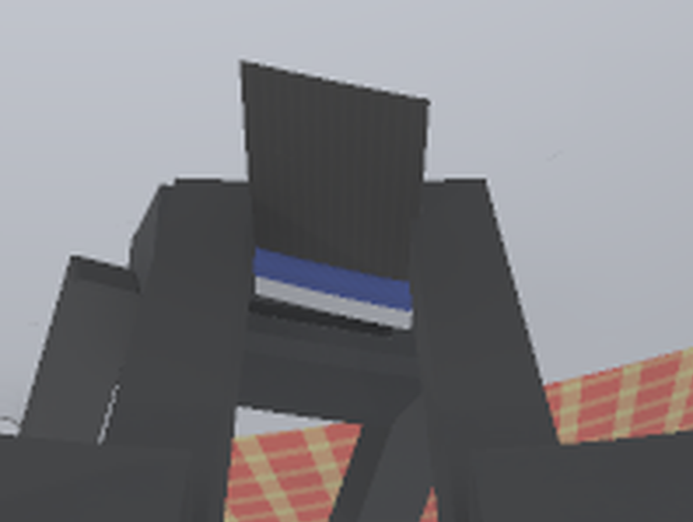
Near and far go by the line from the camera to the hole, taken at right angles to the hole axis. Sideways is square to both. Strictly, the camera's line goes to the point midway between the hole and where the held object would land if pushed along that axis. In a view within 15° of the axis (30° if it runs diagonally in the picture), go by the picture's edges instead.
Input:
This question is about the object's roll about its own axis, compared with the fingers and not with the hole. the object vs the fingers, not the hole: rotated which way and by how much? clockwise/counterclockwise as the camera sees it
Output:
clockwise, 16.4°
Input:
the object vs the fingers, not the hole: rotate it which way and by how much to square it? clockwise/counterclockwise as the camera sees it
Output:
counterclockwise, 16.4°
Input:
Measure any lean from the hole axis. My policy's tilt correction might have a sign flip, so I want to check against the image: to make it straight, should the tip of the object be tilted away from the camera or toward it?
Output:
The tip should be tilted toward the camera.
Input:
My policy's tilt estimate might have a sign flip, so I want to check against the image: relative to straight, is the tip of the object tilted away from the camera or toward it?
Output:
The tip is tilted away from the camera.
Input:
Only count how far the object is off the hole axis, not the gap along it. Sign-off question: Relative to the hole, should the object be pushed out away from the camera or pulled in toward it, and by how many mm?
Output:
Out away from the camera, 2 mm
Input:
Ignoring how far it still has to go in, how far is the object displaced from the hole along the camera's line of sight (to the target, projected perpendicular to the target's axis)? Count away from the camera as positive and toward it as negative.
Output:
-2 mm
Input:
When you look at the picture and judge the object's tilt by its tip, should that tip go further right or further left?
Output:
The tip should go further left.
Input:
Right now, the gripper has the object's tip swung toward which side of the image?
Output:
Right
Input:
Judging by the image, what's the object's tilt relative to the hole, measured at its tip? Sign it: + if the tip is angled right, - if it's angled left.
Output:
17.6°
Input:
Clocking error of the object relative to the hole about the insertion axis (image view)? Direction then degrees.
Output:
CW 17.7 deg
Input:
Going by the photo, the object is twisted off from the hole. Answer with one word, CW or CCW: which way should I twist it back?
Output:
CCW
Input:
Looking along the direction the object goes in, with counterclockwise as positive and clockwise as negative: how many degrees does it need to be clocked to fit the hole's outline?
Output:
17.7°
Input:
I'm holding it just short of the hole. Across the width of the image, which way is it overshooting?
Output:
To the right.
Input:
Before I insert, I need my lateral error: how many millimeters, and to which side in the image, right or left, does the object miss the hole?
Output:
1 mm, right
